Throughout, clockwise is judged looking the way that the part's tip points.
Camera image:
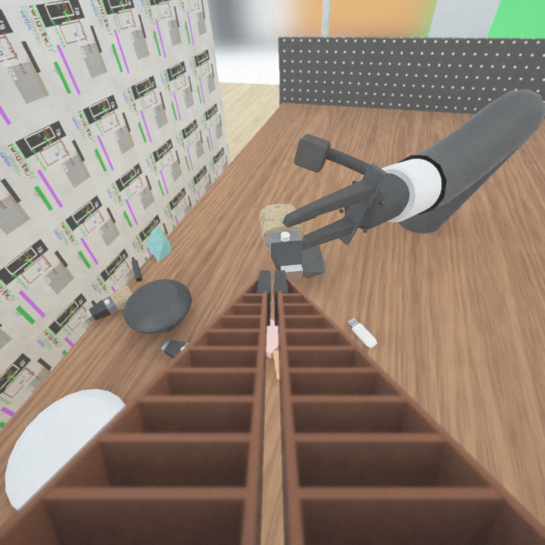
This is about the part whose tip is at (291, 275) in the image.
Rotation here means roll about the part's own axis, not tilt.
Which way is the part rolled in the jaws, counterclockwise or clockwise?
clockwise
